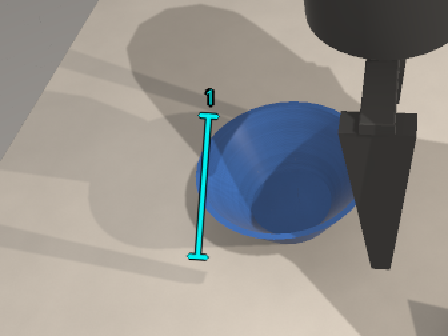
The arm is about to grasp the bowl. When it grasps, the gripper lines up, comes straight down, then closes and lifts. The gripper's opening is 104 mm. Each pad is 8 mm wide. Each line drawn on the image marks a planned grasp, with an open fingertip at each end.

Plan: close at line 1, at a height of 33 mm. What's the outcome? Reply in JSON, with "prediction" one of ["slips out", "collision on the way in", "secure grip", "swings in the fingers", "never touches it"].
{"prediction": "slips out"}
